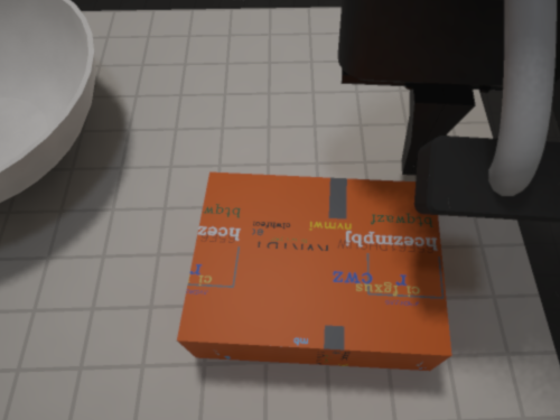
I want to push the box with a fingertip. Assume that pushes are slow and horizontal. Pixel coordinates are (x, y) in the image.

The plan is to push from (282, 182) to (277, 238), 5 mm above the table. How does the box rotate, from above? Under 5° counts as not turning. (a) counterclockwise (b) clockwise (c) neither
a

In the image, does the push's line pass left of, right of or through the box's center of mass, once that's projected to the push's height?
Left of it

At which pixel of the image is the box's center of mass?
(317, 268)
